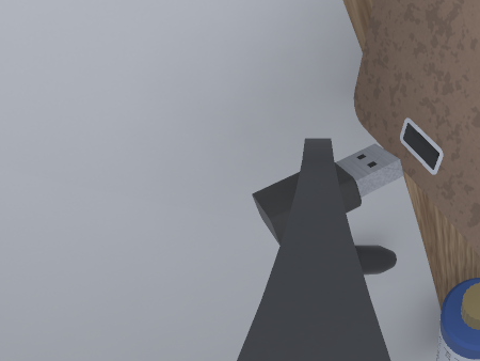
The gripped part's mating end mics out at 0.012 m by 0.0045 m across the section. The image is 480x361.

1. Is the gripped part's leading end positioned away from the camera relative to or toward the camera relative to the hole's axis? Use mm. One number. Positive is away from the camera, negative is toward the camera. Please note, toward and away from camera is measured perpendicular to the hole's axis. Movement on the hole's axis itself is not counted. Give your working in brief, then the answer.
Tip at x=389, y=158, hole at x=420, y=145
Gap along the axis ≈ 3.9 mm
Pushed straight in, it lands at x=402, y=155
Its miss has a component of 19.7 px away from the camera
Scale that way ≈ 2.64 px/mm
Offset = 19.7 / 2.64 = 7.5 mm
Final answer: 7.5

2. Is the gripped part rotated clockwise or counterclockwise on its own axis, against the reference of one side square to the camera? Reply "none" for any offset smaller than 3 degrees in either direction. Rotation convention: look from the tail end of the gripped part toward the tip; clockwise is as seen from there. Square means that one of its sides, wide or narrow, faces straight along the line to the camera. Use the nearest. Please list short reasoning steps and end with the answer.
Across its tip, its midline runs from x=387, y=150 to x=391, y=166
Square to the camera, that would run from x=385, y=150 to x=393, y=167
So it's rolled about 31° clockwise
Final answer: Clockwise

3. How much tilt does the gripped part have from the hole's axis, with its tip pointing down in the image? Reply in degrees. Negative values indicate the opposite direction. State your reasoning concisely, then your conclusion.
Tip at x=389, y=158
30 mm back along its center line: x=274, y=214
If it were straight, that would be at x=273, y=182
The difference has a component of 32.8 px down in the image
At about 4.67 px/mm, that's 32.8 / 4.67 = 7.0 mm
Its tail end leans asin(7.0 / 30) = 13° that way, so its tip points up in the image
Final answer: -13

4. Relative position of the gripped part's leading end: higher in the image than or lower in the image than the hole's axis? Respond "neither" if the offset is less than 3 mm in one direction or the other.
neither

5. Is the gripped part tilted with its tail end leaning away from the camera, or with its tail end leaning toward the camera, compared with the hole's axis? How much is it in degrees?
14 degrees away

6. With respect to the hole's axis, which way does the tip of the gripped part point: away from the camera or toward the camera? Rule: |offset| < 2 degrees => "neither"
Toward

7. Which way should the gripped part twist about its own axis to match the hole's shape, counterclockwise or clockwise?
Clockwise

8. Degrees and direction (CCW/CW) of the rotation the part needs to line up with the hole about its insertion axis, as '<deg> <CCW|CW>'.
20 CW

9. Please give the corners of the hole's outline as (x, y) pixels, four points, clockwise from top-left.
x=407, y=121, x=440, y=153, x=433, y=170, x=402, y=138

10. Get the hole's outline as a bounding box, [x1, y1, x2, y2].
[402, 121, 440, 170]

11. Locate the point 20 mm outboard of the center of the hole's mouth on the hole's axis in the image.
x=346, y=160

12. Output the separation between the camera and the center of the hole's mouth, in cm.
11.7 cm
